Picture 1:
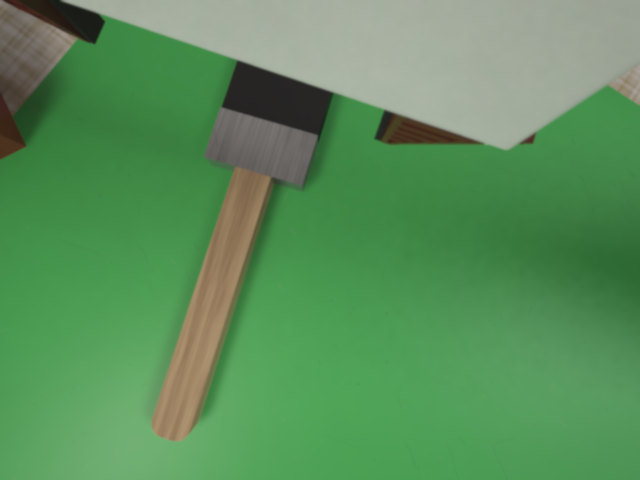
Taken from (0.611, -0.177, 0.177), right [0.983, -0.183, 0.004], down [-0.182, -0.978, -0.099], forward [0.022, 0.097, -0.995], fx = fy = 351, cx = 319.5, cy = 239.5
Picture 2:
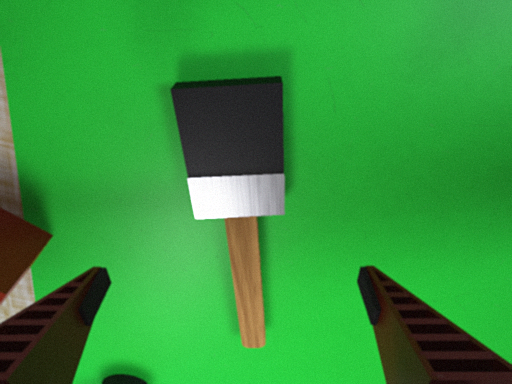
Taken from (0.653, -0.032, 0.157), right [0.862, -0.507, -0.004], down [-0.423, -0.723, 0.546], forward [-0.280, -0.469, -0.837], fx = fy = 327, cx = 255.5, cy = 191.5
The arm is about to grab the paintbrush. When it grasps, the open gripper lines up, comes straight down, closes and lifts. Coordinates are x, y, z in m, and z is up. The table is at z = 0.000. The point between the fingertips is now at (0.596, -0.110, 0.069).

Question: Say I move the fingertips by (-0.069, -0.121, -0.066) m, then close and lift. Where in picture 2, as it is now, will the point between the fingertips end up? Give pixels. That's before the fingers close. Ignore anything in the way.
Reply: (247, 335)

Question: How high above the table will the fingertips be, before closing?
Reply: 0.003 m

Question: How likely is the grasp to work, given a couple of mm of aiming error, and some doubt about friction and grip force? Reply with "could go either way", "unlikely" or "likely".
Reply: could go either way
